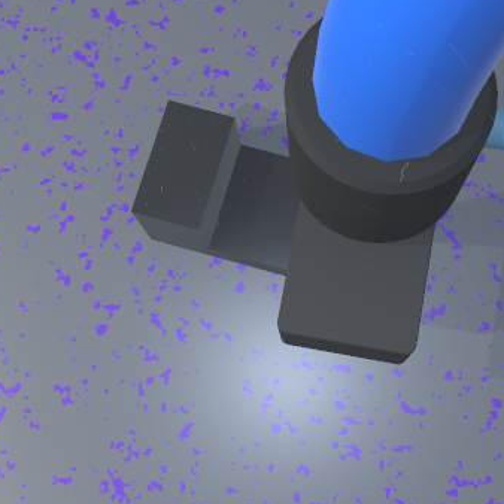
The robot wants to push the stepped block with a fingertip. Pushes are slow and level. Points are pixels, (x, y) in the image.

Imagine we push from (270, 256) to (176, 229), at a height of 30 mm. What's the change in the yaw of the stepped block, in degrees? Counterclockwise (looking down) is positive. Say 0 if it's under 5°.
-25
